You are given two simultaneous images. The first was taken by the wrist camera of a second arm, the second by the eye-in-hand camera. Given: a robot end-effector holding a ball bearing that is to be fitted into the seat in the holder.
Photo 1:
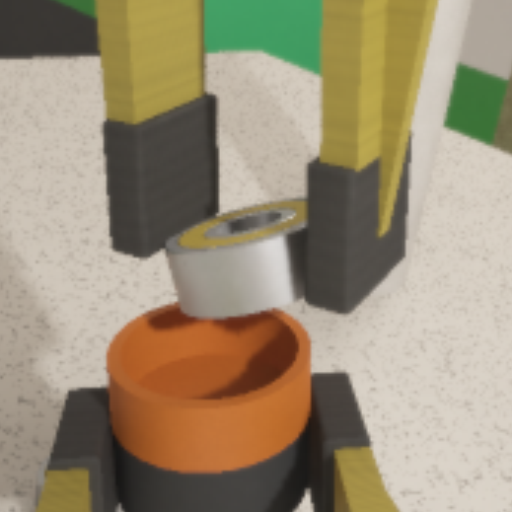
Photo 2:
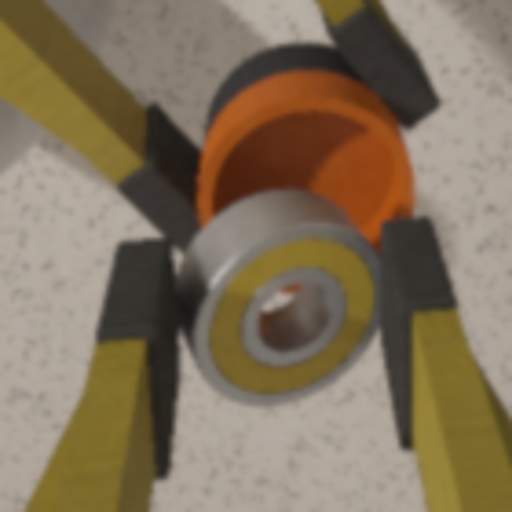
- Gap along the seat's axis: 9.1 mm
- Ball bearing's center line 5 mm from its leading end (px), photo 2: [283, 298]
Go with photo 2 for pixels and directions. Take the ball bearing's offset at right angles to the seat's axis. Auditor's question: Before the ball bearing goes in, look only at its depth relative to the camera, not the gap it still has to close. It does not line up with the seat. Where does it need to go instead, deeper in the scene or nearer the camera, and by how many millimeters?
Nearer the camera, 6.3 mm
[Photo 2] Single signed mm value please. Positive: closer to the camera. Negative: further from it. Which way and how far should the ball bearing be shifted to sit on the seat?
6.3
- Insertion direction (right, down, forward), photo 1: [-0.03, 0.93, 0.36]
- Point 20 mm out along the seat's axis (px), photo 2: [316, 273]
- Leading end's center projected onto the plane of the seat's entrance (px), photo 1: [265, 336]
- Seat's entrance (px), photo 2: [309, 198]
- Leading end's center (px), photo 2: [270, 278]
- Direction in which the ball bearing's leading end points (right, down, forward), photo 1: [0.22, 0.96, 0.17]
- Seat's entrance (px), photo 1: [210, 347]
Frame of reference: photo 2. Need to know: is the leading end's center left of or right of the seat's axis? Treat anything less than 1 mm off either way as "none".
Left
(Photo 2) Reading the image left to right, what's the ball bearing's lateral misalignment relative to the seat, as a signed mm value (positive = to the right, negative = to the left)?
-5.7 mm
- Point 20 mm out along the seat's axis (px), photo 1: [206, 224]
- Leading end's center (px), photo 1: [265, 283]
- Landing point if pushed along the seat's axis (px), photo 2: [269, 243]
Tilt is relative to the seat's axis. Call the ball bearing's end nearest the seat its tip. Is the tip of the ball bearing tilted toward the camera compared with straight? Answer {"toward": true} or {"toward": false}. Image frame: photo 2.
{"toward": true}
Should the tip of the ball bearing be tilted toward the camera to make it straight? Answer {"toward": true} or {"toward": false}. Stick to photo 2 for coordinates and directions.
{"toward": false}
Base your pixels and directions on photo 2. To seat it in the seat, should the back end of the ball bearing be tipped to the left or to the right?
left
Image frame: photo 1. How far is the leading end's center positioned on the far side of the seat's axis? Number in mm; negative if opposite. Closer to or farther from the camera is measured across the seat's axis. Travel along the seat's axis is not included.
2.3
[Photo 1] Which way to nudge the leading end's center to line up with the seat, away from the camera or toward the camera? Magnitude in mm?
Toward, 2.3 mm
